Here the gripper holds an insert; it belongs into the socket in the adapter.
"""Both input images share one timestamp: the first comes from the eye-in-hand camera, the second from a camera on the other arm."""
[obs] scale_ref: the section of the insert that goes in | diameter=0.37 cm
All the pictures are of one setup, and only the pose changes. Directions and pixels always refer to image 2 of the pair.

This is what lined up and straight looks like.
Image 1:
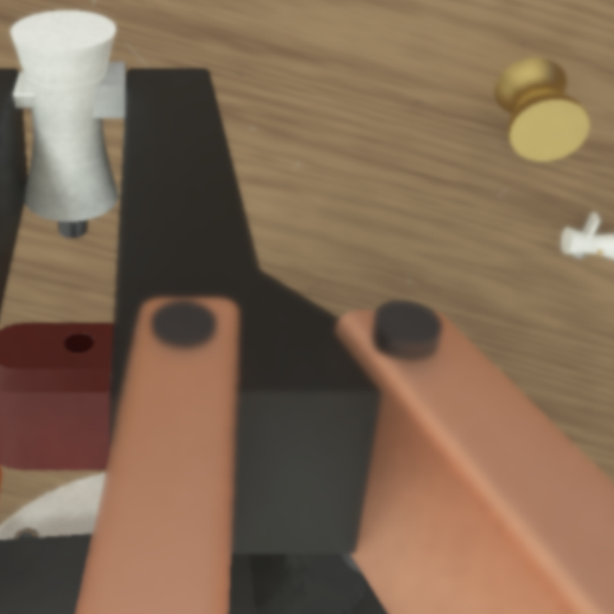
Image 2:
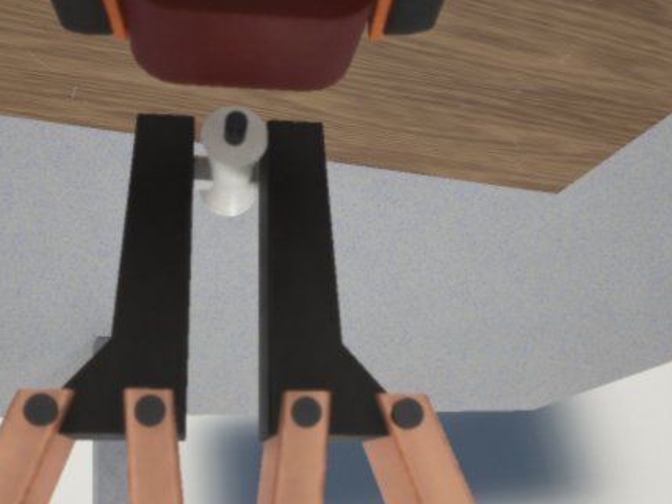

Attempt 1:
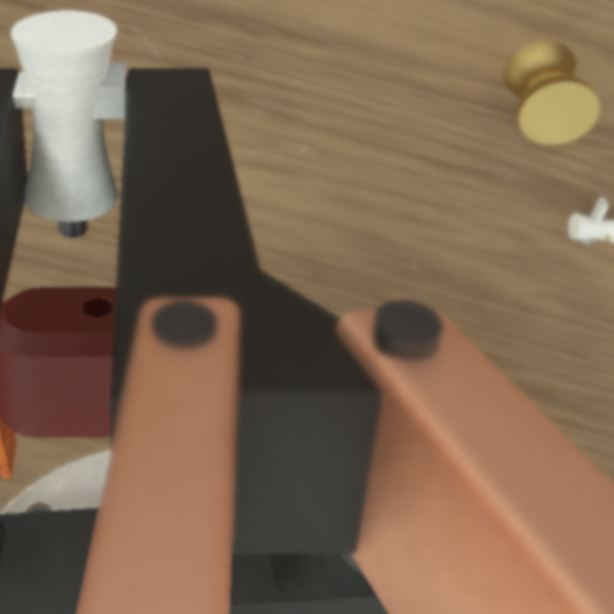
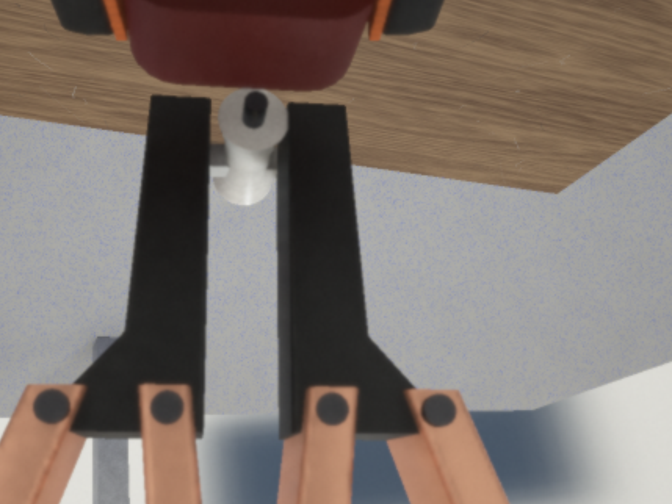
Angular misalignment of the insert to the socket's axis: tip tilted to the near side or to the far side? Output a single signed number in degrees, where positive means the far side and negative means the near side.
0

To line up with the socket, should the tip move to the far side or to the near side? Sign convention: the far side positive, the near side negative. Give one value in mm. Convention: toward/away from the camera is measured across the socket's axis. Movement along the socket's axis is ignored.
-0.4

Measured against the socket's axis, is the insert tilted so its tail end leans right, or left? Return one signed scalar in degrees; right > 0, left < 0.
0
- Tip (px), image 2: (256, 100)
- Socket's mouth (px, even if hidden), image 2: (245, 51)
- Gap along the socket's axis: 11.9 mm

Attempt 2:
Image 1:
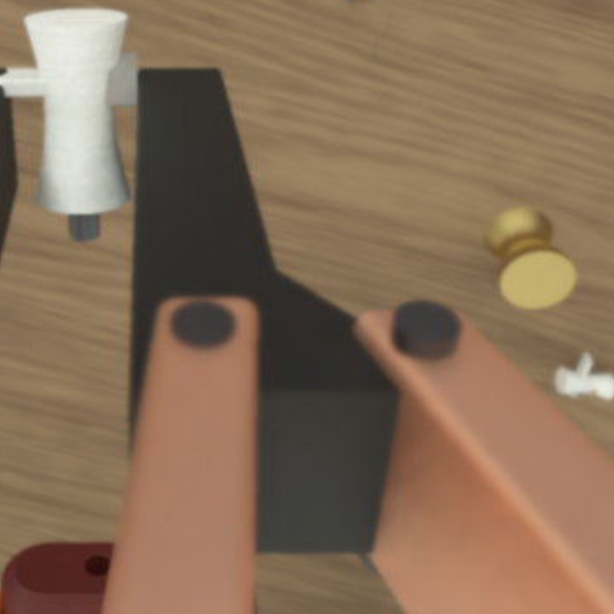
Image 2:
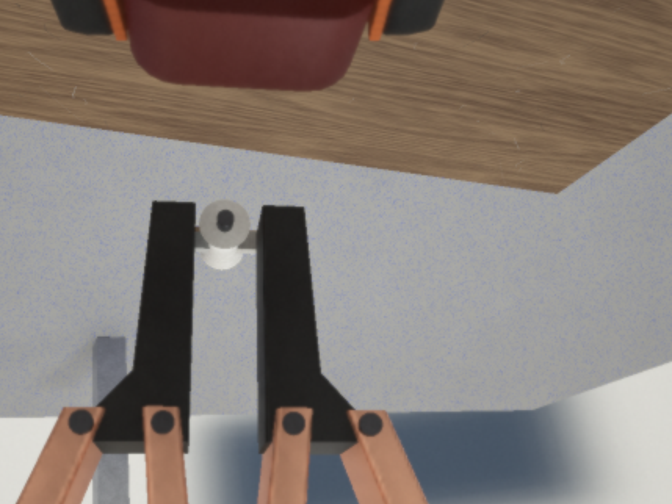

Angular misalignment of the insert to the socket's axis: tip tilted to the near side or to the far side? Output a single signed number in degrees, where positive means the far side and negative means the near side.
-6

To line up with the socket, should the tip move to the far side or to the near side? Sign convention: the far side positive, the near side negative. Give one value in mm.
1.4

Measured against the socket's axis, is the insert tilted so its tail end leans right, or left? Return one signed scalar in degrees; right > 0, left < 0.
0
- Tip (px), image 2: (225, 217)
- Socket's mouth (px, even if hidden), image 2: (245, 51)
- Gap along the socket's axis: 54.9 mm
